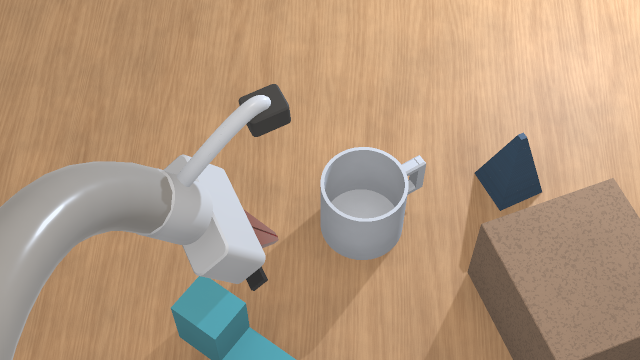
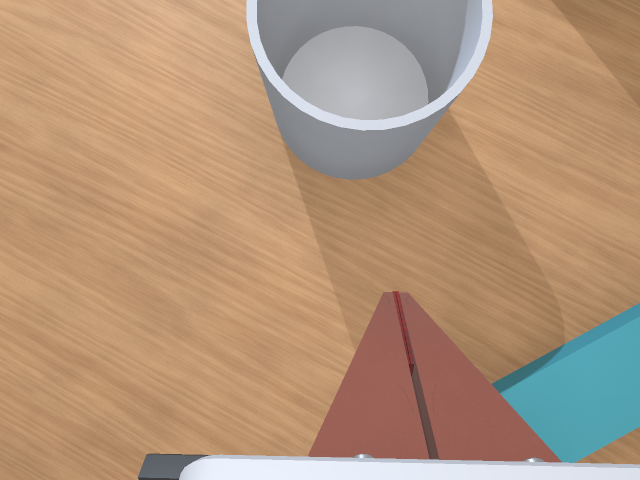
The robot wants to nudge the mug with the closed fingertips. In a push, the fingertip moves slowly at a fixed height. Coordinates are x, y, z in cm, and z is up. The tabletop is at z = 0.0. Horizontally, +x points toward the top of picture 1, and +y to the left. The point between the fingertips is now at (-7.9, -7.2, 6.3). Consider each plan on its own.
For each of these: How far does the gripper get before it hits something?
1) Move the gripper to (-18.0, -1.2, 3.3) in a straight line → About 5.0 cm
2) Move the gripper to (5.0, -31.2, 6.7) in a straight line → About 5.5 cm
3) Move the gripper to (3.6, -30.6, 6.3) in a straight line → About 5.5 cm
